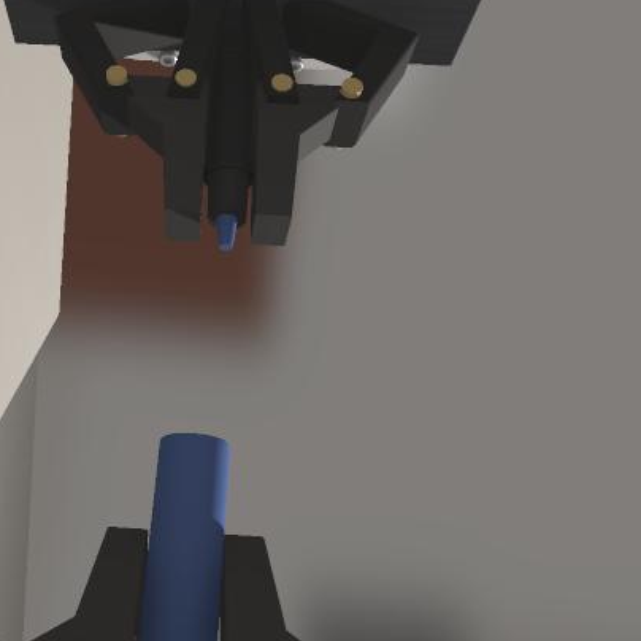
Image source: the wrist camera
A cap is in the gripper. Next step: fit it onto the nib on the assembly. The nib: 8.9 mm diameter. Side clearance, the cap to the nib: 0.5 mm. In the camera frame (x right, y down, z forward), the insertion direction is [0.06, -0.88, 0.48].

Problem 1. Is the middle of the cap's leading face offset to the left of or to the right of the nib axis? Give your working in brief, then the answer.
Leading end at [195, 442], nib at [225, 247]
Gap along the axis ≈ 37.8 mm
Pushed straight on, it lands at [204, 265]
Its miss has a component of 19.9 px left
Scale that way ≈ 4.83 px/mm
Offset = 19.9 / 4.83 = 4.1 mm
Final answer: Left
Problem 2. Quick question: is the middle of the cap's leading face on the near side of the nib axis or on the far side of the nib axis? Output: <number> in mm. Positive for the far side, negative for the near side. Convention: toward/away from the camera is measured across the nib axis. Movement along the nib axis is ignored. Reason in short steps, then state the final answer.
Leading end at [195, 442], nib at [225, 247]
Gap along the axis ≈ 37.8 mm
Pushed straight on, it lands at [204, 265]
Its miss has a component of 19.1 px to the far side
Scale that way ≈ 2.35 px/mm
Offset = 19.1 / 2.35 = 8.1 mm
Final answer: 8.1
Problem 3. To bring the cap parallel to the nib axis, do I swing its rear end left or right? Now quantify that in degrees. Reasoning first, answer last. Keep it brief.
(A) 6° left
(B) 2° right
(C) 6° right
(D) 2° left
Leading end at [195, 442]
30 mm back along its center line: [179, 620]
If it were straight, that would be at [185, 620]
The difference has a component of 5.6 px left
At about 5.97 px/mm, that's 5.6 / 5.97 = 0.9 mm
Its rear end leans asin(0.9 / 30) = 2° that way, so its leading end points right
Final answer: B
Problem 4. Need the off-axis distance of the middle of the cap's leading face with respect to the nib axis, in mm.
9.1 mm
